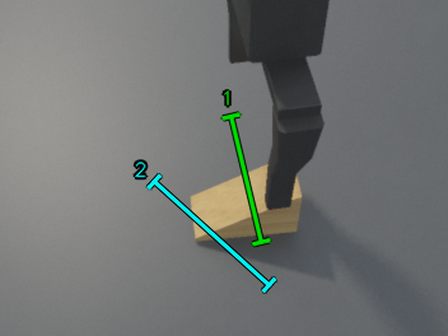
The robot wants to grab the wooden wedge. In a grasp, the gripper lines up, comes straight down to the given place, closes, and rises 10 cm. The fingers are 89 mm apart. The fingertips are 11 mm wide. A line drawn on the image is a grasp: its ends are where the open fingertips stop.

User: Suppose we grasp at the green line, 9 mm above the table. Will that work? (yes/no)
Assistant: yes
